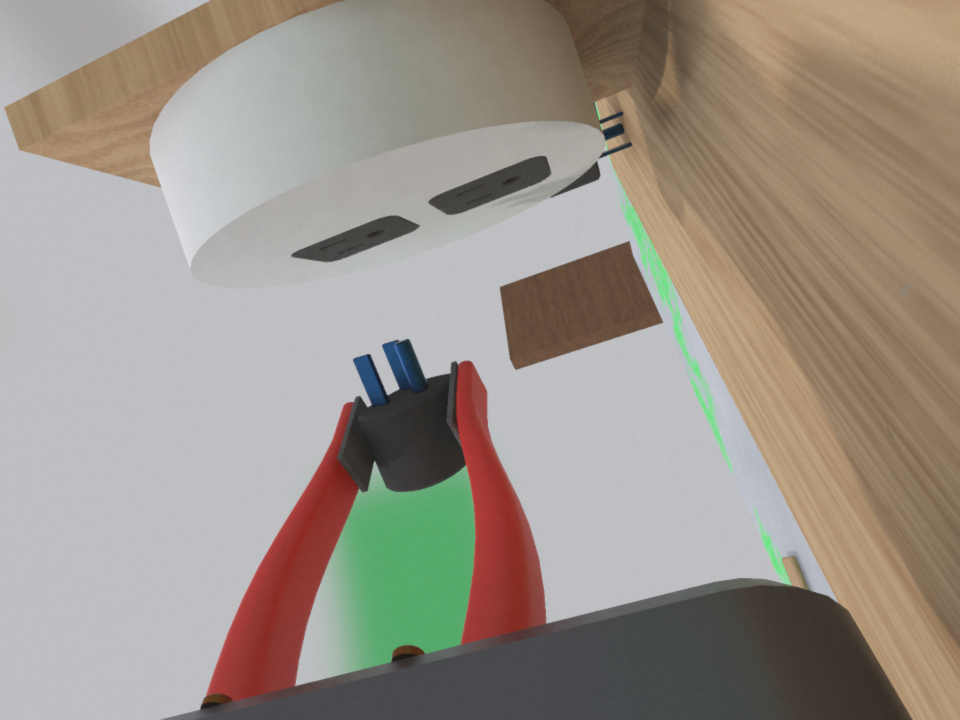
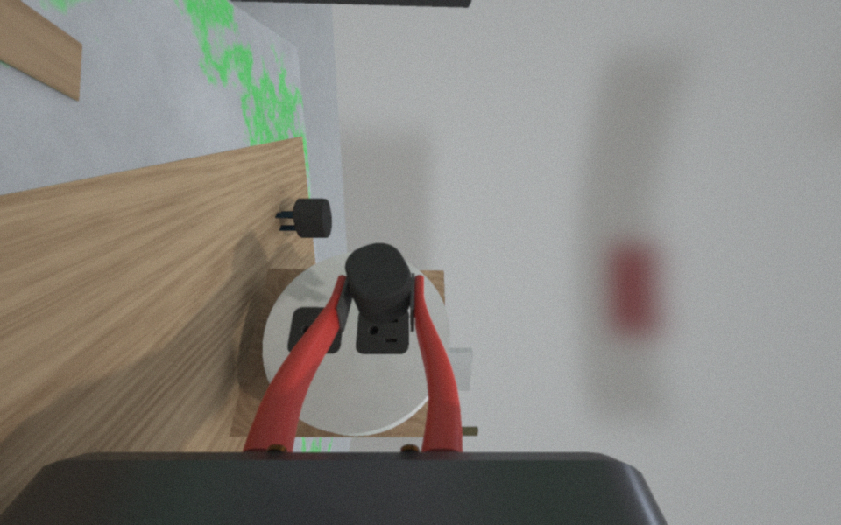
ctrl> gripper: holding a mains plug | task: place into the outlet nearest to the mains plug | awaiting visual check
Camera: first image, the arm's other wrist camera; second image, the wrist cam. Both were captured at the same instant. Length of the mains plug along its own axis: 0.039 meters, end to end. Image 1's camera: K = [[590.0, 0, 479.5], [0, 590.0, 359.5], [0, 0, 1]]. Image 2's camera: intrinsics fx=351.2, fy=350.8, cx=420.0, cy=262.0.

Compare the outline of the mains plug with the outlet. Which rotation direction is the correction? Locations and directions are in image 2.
Clockwise

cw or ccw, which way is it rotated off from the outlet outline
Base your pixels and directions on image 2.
ccw

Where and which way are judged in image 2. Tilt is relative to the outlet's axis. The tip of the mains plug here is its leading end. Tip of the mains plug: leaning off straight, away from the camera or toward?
Toward

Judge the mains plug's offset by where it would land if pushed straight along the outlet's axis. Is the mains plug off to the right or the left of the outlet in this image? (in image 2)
The right

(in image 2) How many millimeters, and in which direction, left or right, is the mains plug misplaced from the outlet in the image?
2.6 mm, right

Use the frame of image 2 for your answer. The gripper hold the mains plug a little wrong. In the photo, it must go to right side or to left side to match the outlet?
Left side
